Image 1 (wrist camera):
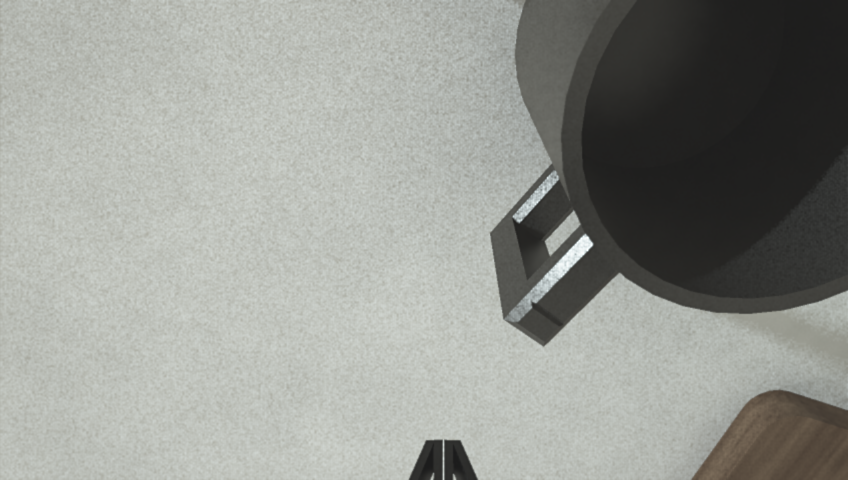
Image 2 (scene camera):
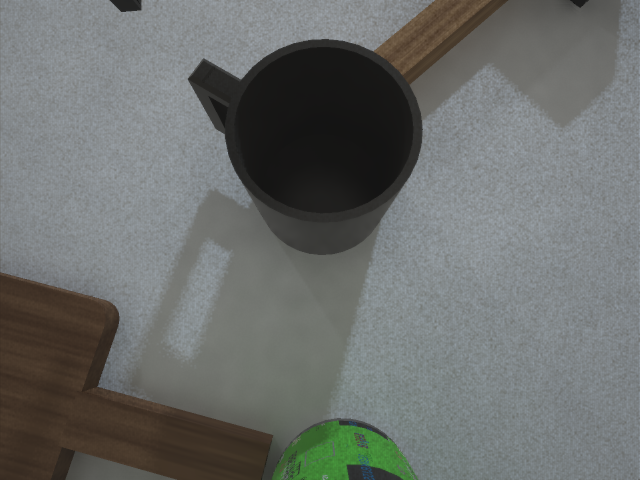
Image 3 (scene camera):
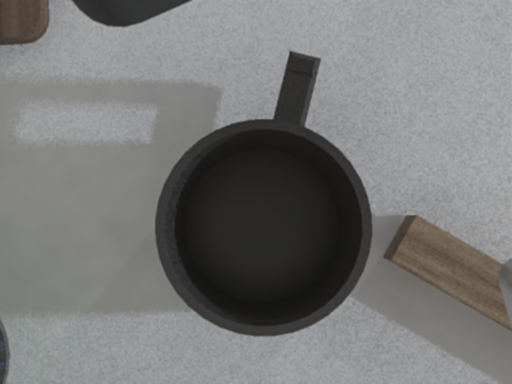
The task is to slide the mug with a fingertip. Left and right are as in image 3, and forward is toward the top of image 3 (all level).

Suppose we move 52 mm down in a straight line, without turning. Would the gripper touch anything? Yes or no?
No
